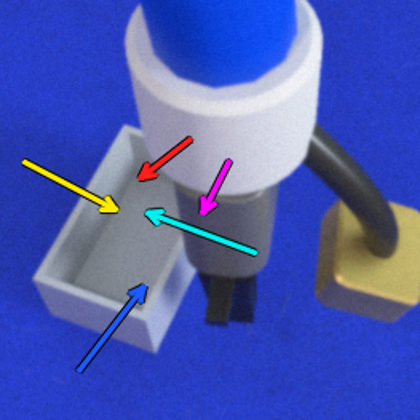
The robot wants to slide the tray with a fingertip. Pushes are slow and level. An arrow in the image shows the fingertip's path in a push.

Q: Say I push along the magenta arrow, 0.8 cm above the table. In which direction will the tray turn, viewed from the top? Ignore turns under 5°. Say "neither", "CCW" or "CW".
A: CW
